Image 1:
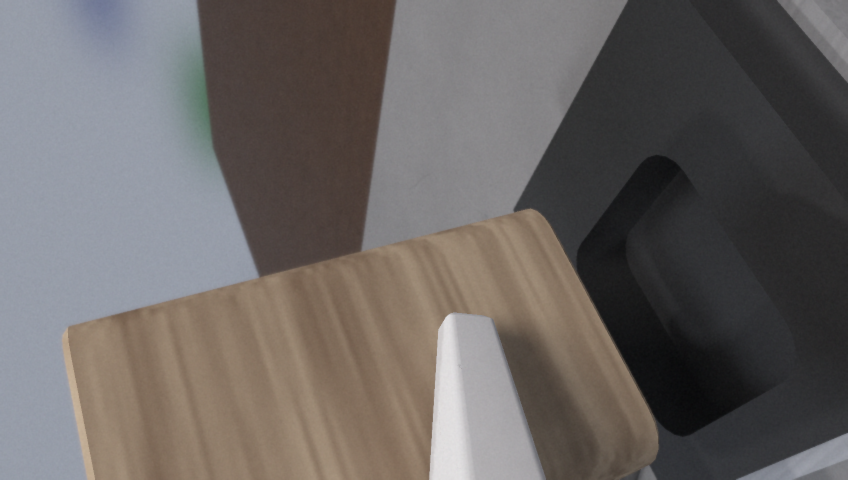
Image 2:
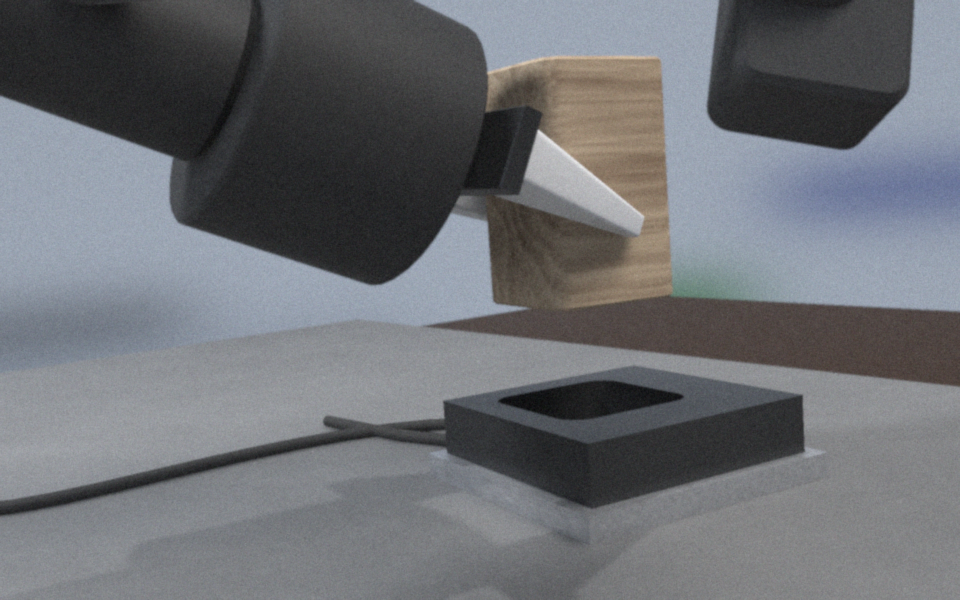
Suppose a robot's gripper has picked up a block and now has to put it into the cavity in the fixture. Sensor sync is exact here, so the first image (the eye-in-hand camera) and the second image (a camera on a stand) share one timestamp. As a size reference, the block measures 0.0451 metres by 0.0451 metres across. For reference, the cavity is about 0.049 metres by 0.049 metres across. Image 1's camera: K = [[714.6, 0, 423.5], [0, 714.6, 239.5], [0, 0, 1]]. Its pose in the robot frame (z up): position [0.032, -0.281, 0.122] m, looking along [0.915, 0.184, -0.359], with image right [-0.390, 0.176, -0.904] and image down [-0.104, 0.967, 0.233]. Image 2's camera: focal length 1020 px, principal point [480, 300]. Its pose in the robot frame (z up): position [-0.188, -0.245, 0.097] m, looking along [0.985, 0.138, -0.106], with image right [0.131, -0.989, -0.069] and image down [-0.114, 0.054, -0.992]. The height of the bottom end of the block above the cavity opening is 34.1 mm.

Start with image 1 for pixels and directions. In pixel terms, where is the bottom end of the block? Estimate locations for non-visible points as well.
[549, 362]

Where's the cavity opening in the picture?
[665, 302]

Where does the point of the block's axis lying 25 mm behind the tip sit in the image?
[423, 406]

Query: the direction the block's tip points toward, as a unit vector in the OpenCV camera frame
[0.90, -0.23, 0.36]

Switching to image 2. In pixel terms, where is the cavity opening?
[589, 398]

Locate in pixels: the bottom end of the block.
[580, 299]

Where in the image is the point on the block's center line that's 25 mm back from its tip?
[576, 221]

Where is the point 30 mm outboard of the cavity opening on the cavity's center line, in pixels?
[583, 309]

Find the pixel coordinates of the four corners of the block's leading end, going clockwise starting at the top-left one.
[489, 303], [596, 289], [677, 295], [562, 312]

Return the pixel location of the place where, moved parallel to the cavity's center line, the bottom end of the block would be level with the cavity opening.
[587, 403]

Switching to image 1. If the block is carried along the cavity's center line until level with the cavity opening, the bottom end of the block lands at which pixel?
[694, 311]

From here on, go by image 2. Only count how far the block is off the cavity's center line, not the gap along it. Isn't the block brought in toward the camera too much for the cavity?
Yes

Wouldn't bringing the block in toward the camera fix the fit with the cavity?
No

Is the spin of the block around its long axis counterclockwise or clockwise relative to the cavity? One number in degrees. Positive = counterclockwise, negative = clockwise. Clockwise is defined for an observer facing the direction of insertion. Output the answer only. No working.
-1
